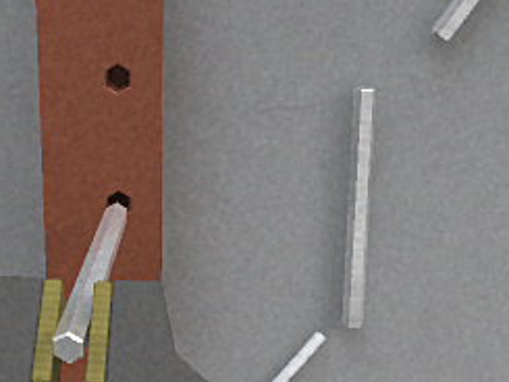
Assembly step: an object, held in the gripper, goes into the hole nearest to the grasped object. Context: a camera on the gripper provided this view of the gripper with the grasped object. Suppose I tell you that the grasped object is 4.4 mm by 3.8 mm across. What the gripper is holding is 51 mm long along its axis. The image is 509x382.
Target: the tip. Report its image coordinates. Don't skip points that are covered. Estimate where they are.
[116, 213]

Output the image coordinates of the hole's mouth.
[118, 204]

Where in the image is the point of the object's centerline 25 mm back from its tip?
[97, 266]

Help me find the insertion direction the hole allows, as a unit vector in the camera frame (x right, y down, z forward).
[0.06, -0.30, 0.95]

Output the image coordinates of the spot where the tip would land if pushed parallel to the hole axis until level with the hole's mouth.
[119, 201]

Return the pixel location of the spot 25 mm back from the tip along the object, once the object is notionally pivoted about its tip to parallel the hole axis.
[104, 266]

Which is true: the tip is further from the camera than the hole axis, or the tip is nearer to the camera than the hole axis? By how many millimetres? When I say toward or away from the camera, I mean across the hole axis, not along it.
0.6 mm nearer
